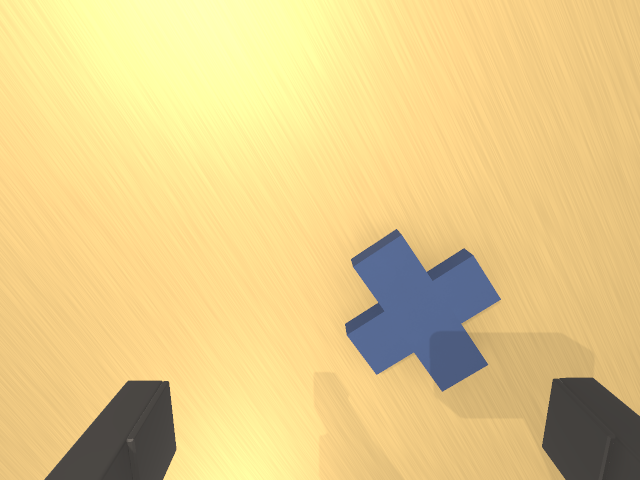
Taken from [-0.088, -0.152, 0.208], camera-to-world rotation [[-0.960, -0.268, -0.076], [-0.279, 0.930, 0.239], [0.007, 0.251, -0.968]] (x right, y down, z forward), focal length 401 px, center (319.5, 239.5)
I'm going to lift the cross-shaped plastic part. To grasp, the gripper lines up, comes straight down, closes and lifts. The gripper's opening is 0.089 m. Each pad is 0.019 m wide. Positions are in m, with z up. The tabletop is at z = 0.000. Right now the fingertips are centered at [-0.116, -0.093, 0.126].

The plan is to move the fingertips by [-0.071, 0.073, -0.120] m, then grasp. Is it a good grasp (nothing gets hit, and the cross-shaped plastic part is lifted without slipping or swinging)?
No.

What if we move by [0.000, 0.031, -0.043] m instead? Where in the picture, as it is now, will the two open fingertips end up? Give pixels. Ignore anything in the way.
[198, 405] and [445, 403]

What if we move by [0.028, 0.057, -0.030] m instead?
[90, 476] and [353, 474]

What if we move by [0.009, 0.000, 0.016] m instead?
[100, 460] and [551, 457]

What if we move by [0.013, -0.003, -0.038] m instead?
[176, 320] and [448, 318]

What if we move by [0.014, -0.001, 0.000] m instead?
[114, 396] and [493, 393]

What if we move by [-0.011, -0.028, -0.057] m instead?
[273, 251] and [519, 250]
